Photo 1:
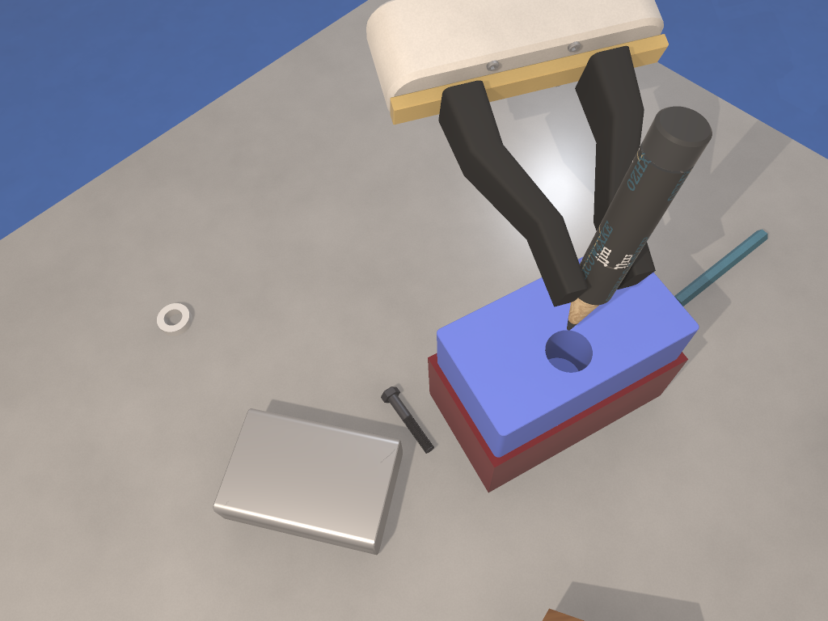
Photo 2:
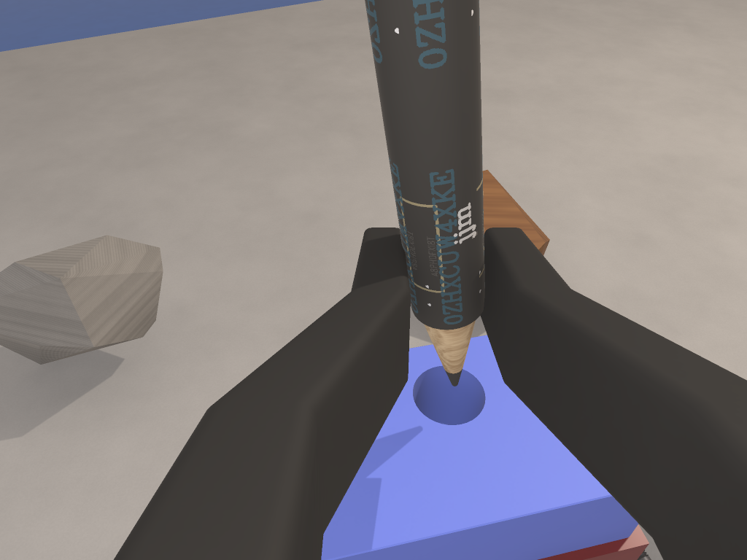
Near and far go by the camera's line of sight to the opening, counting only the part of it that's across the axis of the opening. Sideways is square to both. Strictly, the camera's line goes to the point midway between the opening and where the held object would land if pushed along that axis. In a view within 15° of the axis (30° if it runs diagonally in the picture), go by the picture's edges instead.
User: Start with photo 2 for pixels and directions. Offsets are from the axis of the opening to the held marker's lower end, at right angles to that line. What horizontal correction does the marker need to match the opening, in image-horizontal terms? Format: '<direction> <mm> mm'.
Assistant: left 1 mm
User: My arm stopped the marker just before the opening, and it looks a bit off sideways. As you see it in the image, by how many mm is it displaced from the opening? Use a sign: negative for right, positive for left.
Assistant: -1 mm
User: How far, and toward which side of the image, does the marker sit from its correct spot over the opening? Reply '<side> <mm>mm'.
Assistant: right 1mm
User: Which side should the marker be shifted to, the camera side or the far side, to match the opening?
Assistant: The far side, 5 mm.
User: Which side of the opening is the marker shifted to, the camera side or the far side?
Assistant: The camera side, 5 mm.
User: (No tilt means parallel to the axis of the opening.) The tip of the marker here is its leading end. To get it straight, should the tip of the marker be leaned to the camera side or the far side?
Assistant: Lean it 3° to the camera side.
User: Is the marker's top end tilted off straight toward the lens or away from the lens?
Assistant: Toward the lens, 3 degrees.
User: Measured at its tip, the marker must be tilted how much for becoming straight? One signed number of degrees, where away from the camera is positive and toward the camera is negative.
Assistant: -3°
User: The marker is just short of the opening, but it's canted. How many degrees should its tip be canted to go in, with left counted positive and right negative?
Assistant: +8°
